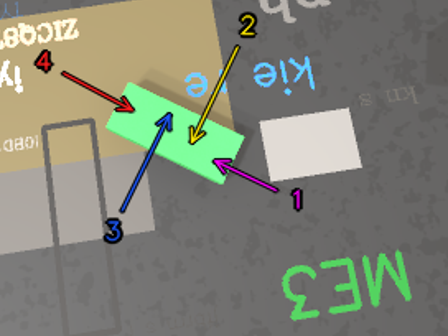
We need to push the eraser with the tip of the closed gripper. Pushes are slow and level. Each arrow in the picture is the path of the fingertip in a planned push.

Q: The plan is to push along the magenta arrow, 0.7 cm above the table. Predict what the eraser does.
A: It slides along with almost no turn.
